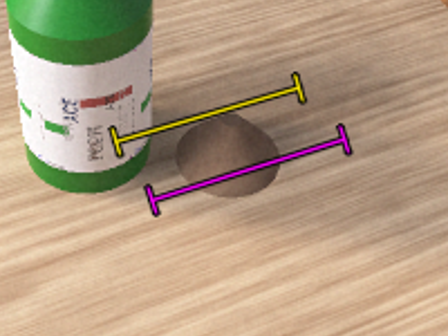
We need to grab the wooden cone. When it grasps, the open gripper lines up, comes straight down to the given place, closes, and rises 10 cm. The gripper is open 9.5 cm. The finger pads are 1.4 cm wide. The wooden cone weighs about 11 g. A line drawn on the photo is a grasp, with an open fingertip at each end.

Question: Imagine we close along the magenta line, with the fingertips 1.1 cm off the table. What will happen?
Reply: It slips out as the fingers close.
